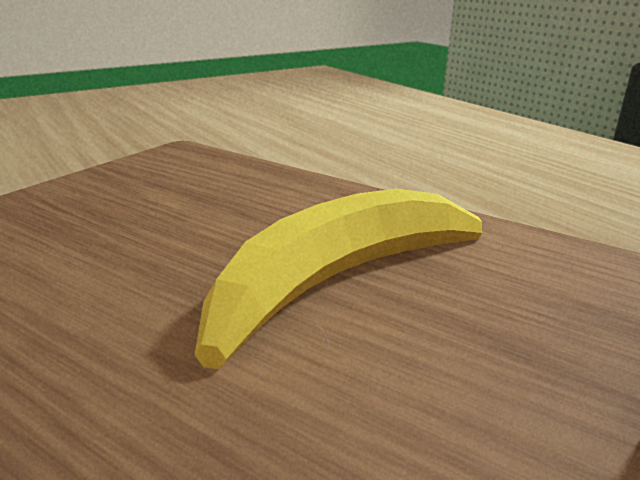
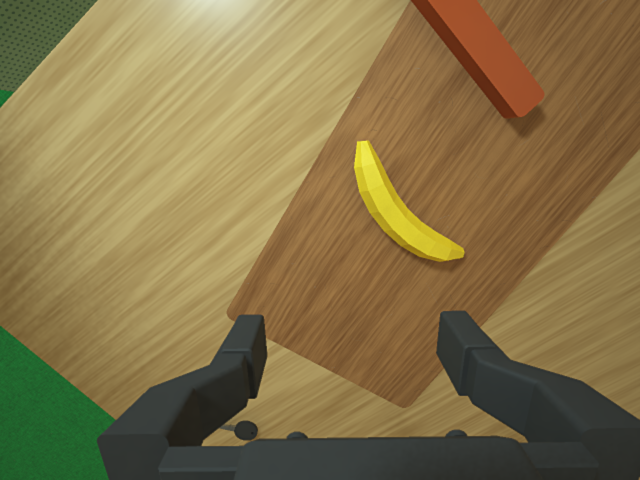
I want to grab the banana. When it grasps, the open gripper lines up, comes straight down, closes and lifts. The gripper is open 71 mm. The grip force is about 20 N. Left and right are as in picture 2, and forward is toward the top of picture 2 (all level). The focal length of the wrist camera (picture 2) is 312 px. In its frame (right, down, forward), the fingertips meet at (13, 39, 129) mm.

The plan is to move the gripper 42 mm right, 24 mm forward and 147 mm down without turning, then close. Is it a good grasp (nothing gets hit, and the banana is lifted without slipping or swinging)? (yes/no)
no

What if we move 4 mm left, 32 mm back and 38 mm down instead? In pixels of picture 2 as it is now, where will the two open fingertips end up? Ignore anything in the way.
(273, 344) and (399, 342)

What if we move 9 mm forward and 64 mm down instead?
(283, 260) and (401, 257)

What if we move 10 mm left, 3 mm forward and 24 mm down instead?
(253, 302) and (399, 299)

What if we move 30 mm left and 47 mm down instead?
(226, 286) and (353, 283)
